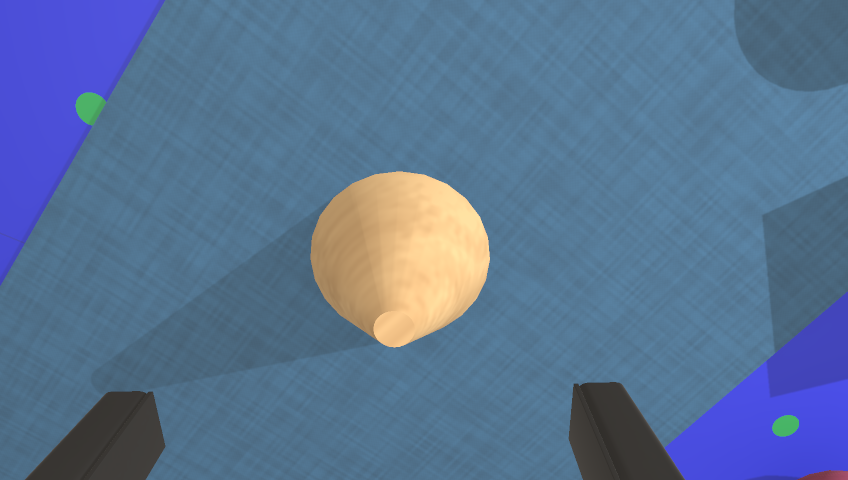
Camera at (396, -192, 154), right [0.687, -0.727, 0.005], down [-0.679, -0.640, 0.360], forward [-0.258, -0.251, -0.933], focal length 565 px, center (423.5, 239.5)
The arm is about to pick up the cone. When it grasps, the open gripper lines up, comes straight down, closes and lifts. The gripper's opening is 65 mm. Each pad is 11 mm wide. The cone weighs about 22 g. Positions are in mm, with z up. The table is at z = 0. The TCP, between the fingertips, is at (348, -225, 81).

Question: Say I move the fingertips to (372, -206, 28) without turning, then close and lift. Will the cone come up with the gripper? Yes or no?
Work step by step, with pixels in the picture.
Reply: Open fingertips: (250, 156) and (537, 150)
Their height above the table: 28 mm
Way in: clear.
Between the pads: nothing. They close 21 mm to the side of it.
Answer: No

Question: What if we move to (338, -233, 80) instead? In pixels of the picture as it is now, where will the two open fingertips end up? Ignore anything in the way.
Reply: (165, 477) and (554, 470)
